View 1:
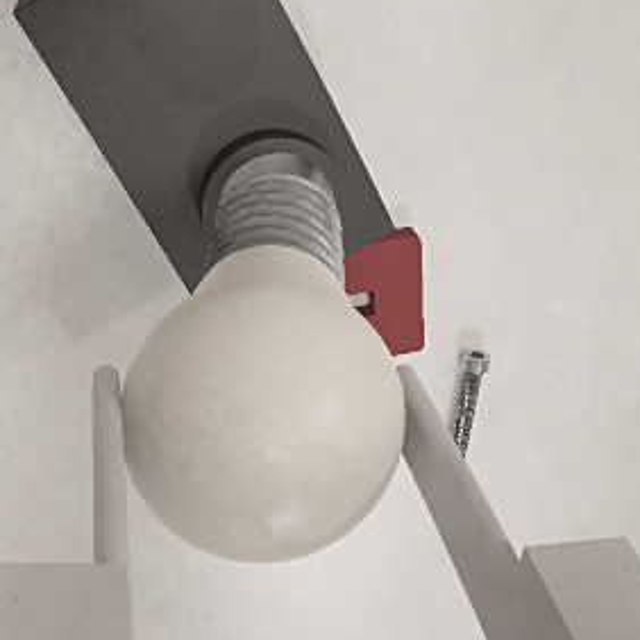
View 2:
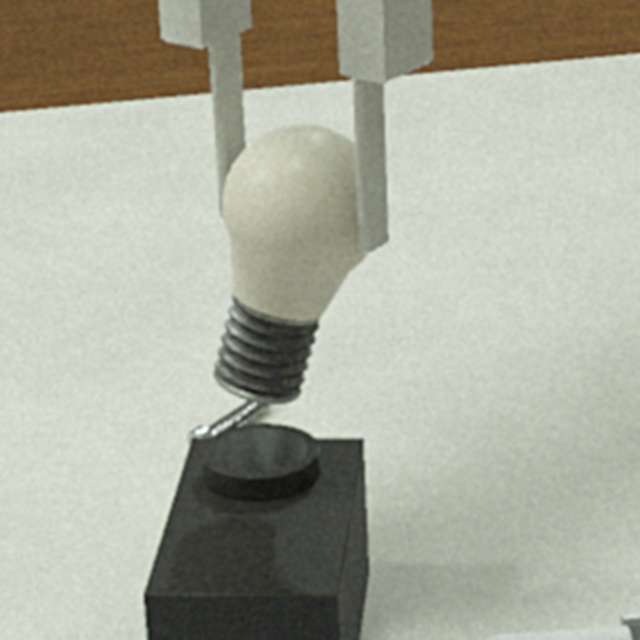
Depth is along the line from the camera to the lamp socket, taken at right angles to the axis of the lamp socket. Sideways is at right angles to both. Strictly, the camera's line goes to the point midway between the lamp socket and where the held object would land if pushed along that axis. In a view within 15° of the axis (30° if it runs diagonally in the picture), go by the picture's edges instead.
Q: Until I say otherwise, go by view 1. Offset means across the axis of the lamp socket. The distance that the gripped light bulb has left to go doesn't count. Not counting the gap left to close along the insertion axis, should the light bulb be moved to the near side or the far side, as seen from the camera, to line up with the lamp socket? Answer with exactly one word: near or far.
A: far
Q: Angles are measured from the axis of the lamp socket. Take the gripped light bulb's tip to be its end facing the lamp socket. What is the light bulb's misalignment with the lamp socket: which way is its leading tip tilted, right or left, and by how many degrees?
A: Right, 16 degrees
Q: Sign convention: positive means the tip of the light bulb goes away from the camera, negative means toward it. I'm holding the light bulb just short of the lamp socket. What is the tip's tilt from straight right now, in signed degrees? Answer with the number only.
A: -5
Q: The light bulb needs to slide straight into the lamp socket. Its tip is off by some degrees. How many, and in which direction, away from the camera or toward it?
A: 5 degrees, toward the camera.
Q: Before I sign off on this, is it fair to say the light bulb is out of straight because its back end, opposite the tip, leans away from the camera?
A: Yes
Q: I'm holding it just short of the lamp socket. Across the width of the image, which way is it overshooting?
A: To the left.
